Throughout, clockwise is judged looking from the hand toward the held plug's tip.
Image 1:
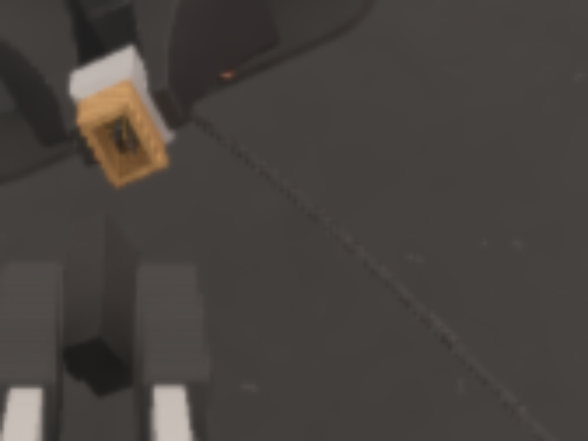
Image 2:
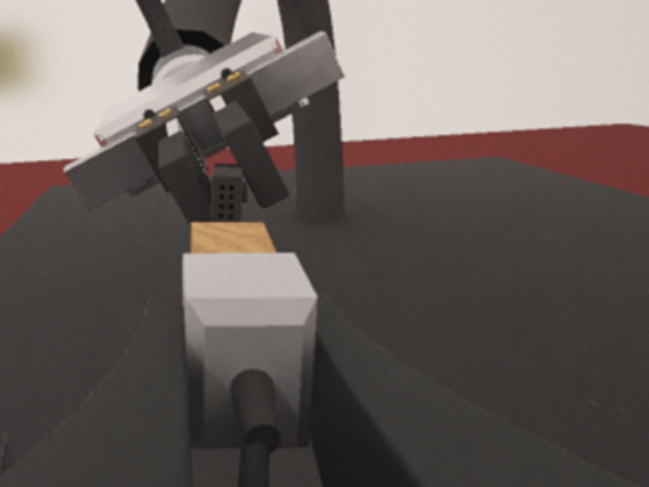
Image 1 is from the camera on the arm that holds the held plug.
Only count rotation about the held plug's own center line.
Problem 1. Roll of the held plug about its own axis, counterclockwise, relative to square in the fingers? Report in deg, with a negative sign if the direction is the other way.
30

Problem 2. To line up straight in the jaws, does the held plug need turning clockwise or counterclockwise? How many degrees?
clockwise, 30 degrees
